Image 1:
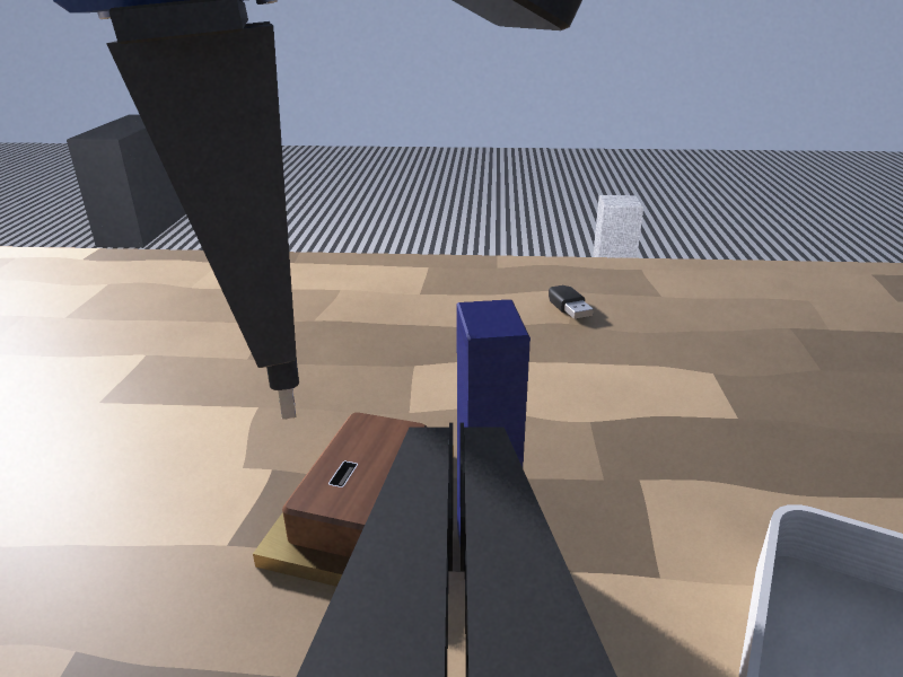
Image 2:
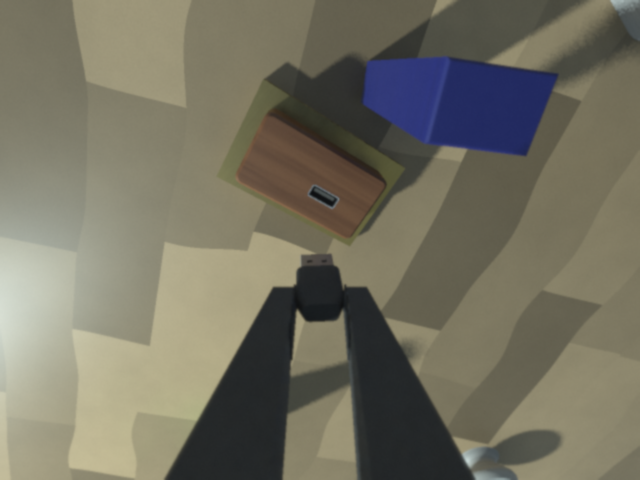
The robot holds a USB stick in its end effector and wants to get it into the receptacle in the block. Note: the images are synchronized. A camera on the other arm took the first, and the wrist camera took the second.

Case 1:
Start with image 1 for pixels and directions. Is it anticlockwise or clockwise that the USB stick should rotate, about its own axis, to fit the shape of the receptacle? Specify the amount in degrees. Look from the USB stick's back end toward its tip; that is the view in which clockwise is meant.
Clockwise, 31°
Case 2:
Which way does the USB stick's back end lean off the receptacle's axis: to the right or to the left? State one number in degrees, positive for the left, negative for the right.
0
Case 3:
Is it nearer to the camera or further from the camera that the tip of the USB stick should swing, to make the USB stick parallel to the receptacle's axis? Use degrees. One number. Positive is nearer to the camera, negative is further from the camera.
1
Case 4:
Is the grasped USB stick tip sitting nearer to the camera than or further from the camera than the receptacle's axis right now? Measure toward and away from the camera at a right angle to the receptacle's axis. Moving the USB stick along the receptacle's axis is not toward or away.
Further
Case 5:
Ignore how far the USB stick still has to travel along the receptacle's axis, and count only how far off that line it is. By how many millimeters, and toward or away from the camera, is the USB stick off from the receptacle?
4 mm away from the camera.
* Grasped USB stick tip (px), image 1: (288, 408)
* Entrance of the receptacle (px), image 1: (343, 473)
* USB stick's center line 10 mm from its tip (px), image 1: (284, 383)
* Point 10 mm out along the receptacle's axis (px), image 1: (340, 451)
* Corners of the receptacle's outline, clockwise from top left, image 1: (344, 461), (357, 463), (342, 486), (328, 484)
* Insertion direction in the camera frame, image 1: [0.00, 0.88, 0.48]
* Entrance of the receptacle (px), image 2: (323, 196)
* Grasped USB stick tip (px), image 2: (316, 258)
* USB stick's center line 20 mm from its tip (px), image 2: (319, 288)
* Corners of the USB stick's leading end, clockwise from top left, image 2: (300, 254), (331, 253), (331, 263), (300, 264)
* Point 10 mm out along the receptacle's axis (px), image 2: (324, 205)
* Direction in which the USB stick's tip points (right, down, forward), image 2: [-0.06, -0.45, 0.89]
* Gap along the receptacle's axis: 28 mm
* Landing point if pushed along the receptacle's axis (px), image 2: (314, 228)
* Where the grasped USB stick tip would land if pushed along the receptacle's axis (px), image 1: (298, 473)
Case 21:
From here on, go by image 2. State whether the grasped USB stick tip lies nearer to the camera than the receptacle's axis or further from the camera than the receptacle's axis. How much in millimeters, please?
Further, 15 mm
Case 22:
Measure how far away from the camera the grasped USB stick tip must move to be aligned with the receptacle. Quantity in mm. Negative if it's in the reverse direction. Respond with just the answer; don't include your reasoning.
-15
